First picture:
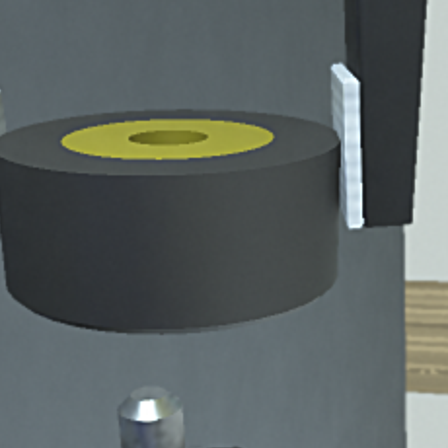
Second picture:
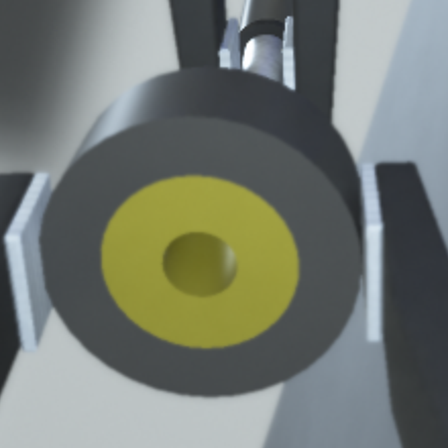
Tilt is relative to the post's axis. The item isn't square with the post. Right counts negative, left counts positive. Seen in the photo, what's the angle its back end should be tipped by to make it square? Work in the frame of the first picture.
2.1°
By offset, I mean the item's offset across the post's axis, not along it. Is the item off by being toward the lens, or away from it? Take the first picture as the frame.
Away from the lens, 1 mm.
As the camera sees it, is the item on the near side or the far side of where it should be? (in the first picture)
the far side
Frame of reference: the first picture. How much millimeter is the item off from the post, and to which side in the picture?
4 mm to the right
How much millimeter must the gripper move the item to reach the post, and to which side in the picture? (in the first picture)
4 mm to the left
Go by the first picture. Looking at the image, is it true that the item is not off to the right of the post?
No
